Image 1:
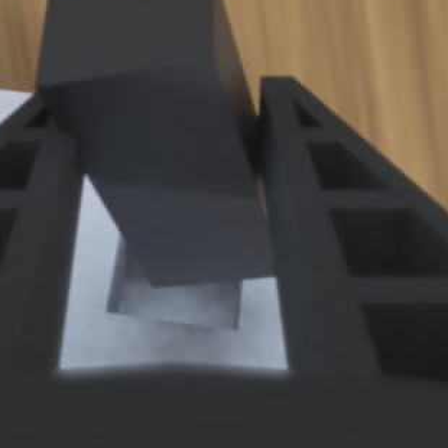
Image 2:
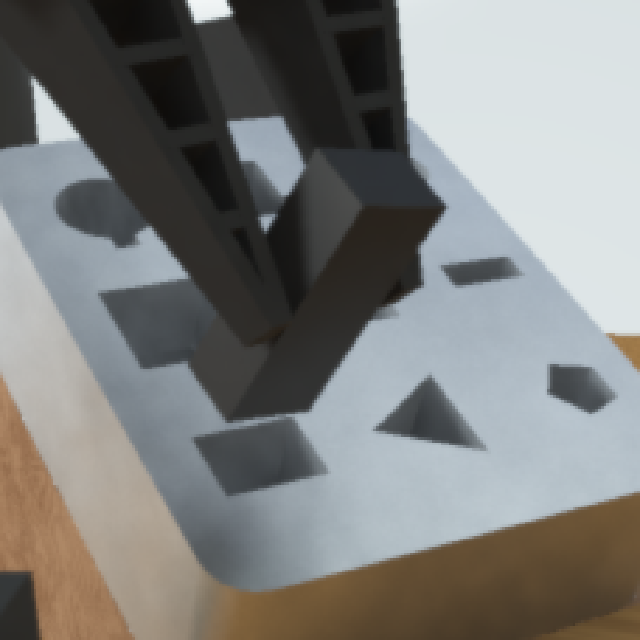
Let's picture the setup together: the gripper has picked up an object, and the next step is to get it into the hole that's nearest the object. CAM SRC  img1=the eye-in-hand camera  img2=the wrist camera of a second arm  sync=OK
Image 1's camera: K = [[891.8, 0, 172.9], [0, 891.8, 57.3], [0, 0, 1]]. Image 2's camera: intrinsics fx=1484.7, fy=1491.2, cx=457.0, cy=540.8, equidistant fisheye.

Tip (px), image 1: [217, 239]
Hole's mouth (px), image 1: [177, 273]
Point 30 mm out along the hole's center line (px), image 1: [178, 201]
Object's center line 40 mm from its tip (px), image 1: [145, 71]
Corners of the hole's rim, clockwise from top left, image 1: [121, 220], [247, 236], [238, 330], [105, 312]
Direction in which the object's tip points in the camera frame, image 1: [0.24, 0.63, 0.74]
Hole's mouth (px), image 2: [260, 455]
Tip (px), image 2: [248, 389]
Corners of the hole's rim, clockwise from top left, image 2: [191, 437], [292, 416], [330, 473], [226, 497]
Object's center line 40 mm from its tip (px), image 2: [358, 216]
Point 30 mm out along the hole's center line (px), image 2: [291, 329]
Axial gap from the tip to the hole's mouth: 17.5 mm
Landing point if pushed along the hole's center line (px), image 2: [232, 461]
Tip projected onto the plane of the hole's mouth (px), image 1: [213, 278]
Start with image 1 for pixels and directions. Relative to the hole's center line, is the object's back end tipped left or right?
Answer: Left
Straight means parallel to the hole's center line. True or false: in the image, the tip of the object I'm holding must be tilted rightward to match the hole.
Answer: False
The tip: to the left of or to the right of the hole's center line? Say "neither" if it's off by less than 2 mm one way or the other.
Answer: Right
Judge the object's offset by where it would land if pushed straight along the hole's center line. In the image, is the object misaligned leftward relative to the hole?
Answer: No
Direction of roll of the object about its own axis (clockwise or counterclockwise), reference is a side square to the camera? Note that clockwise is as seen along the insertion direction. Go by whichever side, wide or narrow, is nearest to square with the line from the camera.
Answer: Clockwise
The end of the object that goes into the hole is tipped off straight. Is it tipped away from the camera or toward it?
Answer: toward
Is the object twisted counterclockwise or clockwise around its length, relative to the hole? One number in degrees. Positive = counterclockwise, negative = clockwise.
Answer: 8
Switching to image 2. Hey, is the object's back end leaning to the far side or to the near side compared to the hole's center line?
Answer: Far side
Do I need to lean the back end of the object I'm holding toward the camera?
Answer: Yes.
